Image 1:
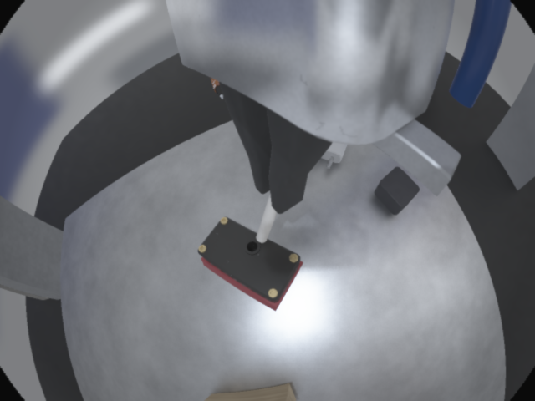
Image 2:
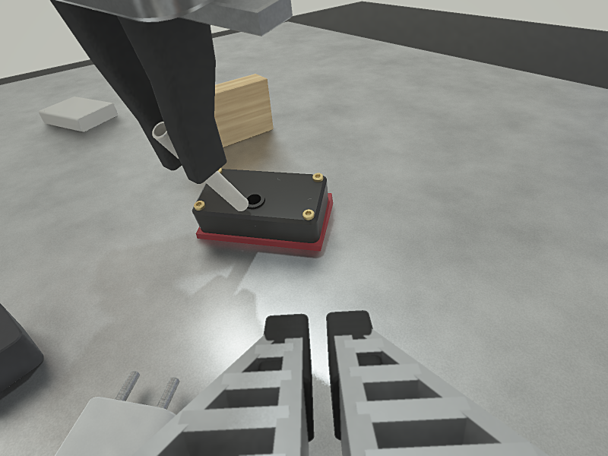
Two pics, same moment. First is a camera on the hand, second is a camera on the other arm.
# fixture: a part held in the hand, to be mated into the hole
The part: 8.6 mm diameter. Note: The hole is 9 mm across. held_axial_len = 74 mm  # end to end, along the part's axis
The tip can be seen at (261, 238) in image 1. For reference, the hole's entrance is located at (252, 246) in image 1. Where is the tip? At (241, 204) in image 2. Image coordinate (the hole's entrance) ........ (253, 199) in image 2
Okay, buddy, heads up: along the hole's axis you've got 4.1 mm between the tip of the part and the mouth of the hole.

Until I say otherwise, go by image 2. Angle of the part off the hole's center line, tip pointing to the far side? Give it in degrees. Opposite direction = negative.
13
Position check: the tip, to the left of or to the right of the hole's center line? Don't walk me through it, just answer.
left
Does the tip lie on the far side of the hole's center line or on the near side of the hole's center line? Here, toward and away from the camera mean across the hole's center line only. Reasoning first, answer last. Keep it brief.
Image 2: tip at (241, 204), hole at (253, 199)
Image 1: tip at (261, 238), hole at (252, 246)
Let g be the gap along the axis, d the offset away from image 2's camera, and s the offset to the right in image 2
s ≈ -7.8 mm
In image 2 it looks -1.2 mm out along the axis: 0.72 g + 0.69 d + 0.02 s = -1.2
In image 1 it looks 3.6 mm out along the axis: 0.4 g - 0.84 d + 0.37 s = 3.6
Solving: g = 4.1 mm, d = -5.8 mm
So: near side
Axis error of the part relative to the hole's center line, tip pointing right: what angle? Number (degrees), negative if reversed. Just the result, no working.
17
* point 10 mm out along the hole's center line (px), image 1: (250, 241)
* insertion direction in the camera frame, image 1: [0.08, 0.58, 0.81]
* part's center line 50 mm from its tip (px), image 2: (194, 160)
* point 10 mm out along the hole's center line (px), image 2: (250, 187)
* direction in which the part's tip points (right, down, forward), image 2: [0.30, 0.36, 0.88]
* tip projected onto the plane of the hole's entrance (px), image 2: (243, 209)
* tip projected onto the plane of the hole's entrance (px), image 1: (262, 240)
